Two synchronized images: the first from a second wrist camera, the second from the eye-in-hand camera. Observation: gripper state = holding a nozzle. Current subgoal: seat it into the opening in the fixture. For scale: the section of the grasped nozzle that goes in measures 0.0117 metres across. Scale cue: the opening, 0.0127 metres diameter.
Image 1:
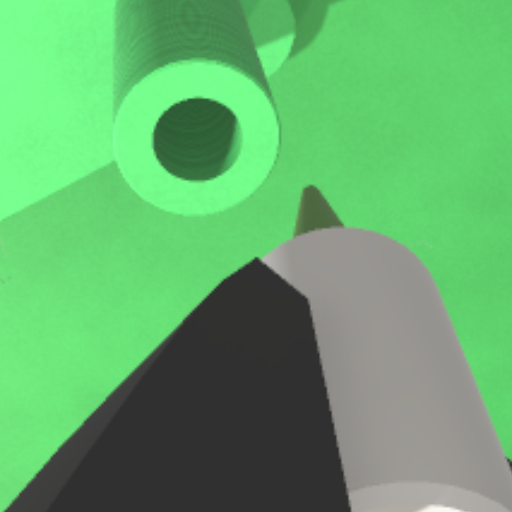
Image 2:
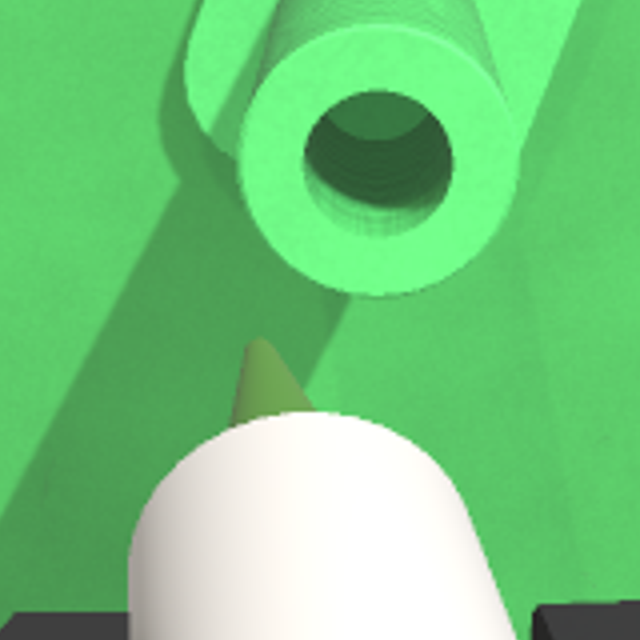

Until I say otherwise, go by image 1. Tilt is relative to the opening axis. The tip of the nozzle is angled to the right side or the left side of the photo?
It is angled to the right side.
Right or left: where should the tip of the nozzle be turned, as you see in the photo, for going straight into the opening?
left
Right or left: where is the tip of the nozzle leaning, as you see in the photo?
right
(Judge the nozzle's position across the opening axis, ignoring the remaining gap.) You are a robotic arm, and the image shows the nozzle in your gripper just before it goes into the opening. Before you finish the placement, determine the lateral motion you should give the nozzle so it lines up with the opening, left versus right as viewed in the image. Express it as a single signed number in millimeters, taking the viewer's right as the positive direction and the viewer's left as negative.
-13 mm
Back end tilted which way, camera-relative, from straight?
Toward the camera.
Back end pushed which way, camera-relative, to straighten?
Away from the camera.
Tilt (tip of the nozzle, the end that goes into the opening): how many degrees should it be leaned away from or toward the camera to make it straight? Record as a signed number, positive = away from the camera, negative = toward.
-6°
